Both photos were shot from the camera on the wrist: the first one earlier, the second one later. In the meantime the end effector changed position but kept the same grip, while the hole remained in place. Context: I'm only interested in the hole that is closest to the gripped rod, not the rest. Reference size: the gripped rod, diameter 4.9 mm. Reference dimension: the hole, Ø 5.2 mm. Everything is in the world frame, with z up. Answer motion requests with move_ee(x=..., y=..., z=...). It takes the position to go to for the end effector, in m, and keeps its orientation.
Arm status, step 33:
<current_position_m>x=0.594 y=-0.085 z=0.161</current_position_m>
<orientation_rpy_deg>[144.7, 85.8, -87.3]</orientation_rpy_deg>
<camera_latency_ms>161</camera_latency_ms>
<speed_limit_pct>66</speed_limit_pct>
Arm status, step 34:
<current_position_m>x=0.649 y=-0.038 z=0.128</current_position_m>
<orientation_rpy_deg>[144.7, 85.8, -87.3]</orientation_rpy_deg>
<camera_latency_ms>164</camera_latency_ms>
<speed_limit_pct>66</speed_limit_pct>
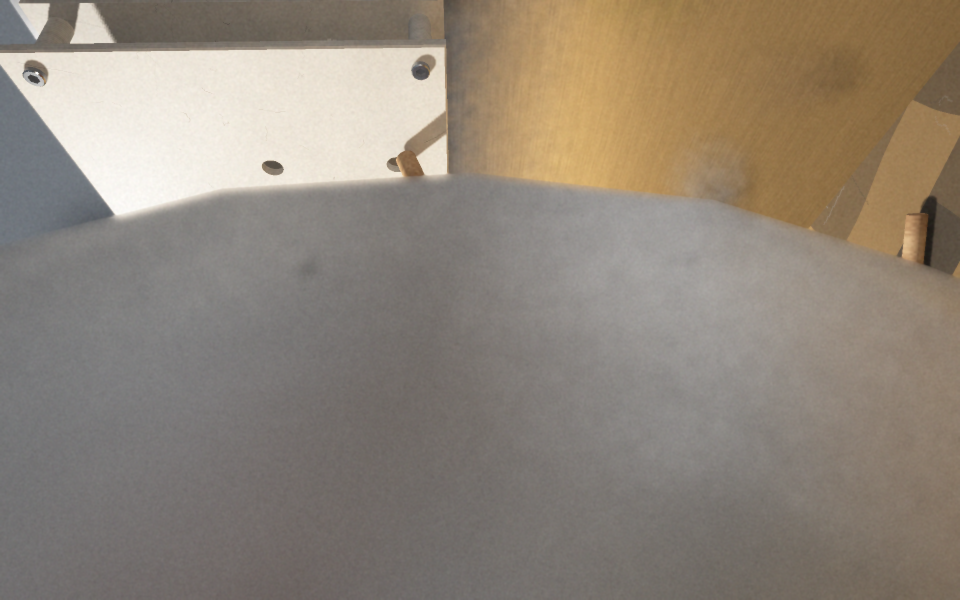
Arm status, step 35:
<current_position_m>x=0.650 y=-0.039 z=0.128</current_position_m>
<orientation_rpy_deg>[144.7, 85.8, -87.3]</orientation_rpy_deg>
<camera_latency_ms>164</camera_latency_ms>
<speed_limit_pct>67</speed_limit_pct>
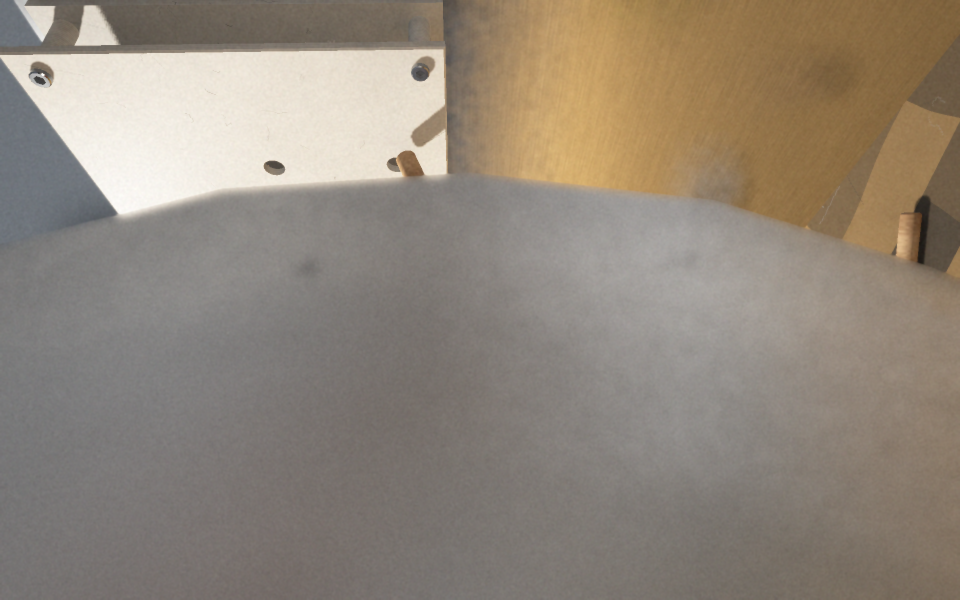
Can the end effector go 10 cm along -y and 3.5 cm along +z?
move_ee(x=0.650, y=-0.139, z=0.163)
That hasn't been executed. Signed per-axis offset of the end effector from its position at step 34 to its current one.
x=0.001 y=-0.001 z=0.000
